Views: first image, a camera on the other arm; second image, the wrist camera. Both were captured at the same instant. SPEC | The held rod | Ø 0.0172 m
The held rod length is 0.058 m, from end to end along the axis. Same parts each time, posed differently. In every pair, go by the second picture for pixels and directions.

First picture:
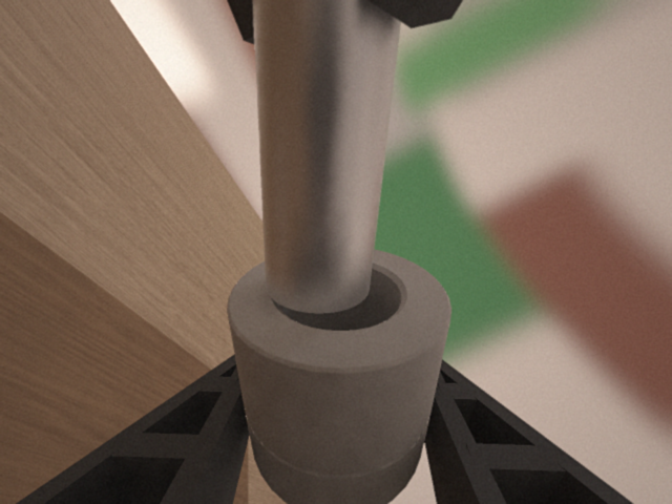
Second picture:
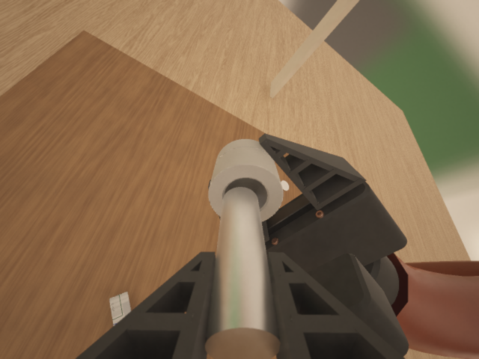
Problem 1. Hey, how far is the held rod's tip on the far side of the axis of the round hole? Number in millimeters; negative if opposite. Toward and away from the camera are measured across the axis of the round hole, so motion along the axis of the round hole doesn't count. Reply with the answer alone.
2.4

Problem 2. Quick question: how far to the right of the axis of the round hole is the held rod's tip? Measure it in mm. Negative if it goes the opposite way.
-2.6

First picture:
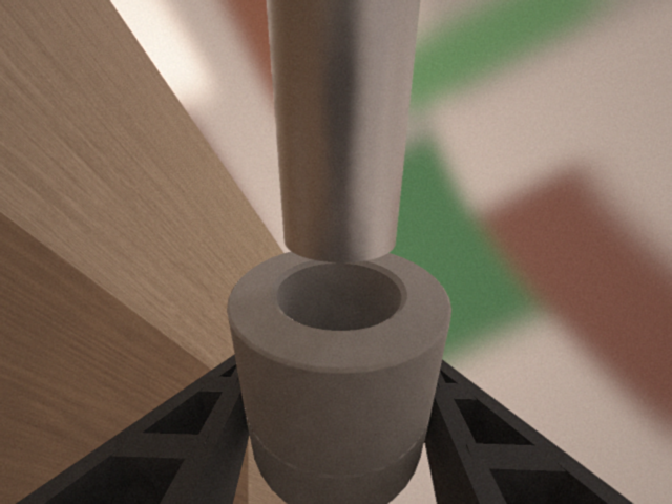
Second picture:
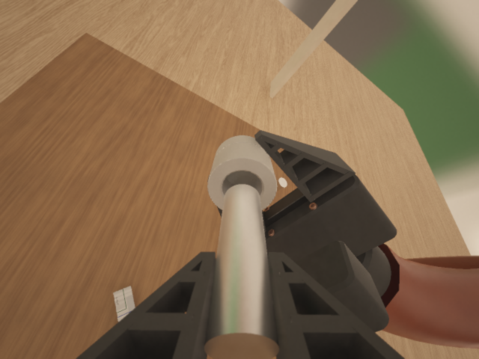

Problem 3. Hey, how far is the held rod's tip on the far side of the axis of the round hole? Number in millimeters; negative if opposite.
0.0

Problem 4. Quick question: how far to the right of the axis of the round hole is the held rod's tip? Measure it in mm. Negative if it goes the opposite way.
0.0
